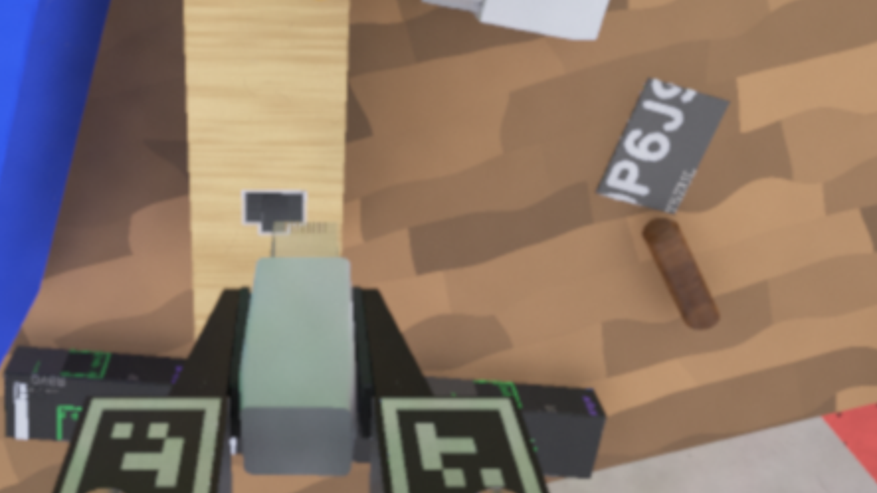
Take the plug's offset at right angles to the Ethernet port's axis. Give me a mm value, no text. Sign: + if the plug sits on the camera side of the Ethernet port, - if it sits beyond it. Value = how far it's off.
2.3
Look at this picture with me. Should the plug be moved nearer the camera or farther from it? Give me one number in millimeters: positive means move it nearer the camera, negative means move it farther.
-2.3 mm
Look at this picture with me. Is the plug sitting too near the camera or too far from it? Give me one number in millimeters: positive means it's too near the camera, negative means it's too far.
+2.3 mm
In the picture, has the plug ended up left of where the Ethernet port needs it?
No
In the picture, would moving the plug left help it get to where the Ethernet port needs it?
Yes
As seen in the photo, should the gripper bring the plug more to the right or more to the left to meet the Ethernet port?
It should bring it more to the left.
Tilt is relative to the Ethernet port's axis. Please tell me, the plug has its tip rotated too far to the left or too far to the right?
Too far to the right.
